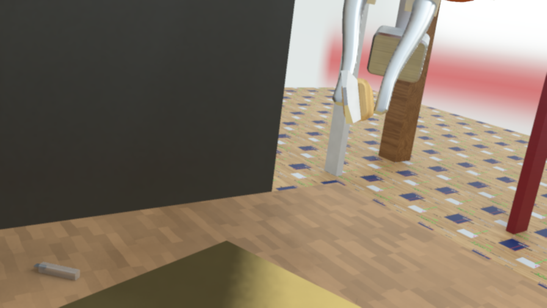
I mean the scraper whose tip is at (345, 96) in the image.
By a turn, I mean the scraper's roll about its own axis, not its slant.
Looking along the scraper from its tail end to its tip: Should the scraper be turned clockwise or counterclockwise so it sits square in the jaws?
Counterclockwise
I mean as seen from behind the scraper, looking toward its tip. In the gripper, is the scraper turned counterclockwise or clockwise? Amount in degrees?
19 degrees clockwise
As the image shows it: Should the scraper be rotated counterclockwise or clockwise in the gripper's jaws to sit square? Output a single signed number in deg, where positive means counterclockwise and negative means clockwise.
-19
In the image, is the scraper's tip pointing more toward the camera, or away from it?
Toward
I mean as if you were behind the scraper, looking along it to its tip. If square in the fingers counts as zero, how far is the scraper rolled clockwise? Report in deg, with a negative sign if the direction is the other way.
19
